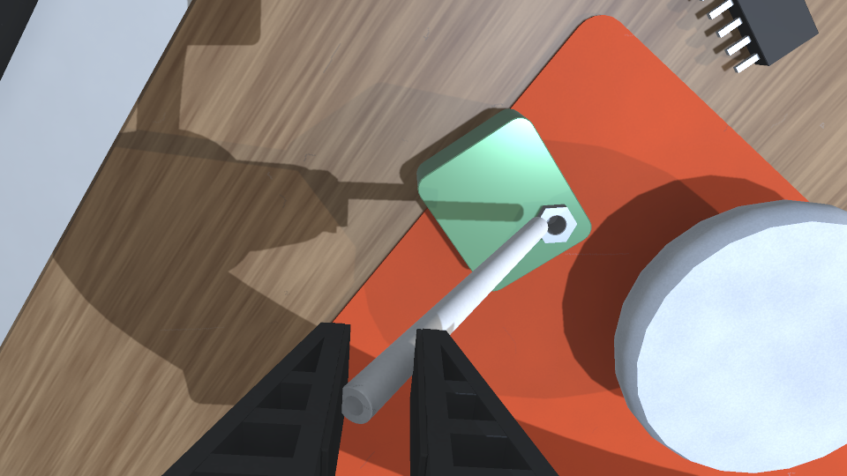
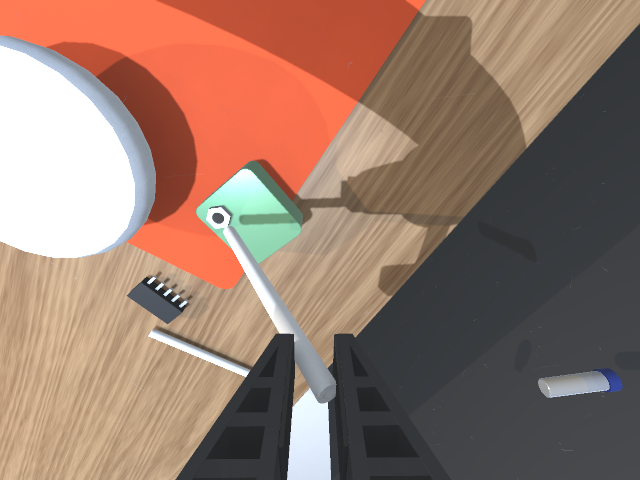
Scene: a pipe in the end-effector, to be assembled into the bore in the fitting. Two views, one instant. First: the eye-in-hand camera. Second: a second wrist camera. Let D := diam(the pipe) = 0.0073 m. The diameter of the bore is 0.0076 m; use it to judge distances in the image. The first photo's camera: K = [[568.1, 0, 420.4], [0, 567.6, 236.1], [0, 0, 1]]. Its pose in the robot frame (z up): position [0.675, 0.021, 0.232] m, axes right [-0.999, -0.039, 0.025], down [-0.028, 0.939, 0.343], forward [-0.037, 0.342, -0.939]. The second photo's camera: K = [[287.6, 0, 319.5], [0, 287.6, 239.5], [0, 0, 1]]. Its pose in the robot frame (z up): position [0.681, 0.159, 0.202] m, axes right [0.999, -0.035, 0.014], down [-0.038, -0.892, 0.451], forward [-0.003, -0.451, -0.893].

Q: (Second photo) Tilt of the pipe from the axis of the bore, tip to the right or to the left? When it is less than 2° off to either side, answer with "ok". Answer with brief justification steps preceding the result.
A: Tip at [229, 231]
50 mm back along its center line: [253, 271]
If it were straight, that would be at [200, 277]
The difference has a component of 49.6 px to the right
At about 2.14 px/mm, that's 49.6 / 2.14 = 23.2 mm
Its rear end leans asin(23.2 / 50) = 28° that way, so its tip points to the left
Answer: left
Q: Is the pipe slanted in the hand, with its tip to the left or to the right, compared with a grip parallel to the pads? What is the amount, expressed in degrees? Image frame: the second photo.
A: left, 28°
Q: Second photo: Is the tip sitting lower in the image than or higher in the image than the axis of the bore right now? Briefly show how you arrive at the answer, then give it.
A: Tip at [229, 231], bore at [218, 218]
Gap along the axis ≈ 13.3 mm
Pushed straight in, it lands at [235, 222]
Its miss has a component of 4.8 px toward the bottom of the picture
Scale that way ≈ 1.43 px/mm
Offset = 4.8 / 1.43 = 3.4 mm
Answer: lower
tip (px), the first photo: [538, 226]
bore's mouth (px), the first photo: [556, 225]
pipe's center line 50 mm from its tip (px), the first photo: [491, 272]
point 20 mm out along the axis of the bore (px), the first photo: [570, 243]
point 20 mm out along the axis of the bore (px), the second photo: [207, 231]
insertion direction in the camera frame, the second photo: [-0.01, -0.45, 0.89]
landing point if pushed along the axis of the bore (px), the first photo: [530, 215]
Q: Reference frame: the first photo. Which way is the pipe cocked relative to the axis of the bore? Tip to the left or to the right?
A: right
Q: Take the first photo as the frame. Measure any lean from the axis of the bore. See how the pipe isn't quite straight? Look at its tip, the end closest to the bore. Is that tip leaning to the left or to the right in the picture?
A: Right
